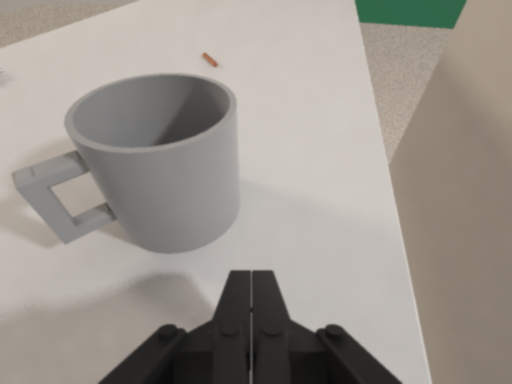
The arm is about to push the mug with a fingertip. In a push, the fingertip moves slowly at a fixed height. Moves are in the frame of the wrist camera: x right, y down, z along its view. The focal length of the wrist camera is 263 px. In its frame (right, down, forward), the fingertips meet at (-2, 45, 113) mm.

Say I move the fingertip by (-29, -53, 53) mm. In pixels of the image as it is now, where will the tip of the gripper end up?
(207, 178)

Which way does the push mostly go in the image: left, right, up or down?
up

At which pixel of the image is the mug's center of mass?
(165, 173)

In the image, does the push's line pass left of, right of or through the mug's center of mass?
Right of it

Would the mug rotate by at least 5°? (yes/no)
yes
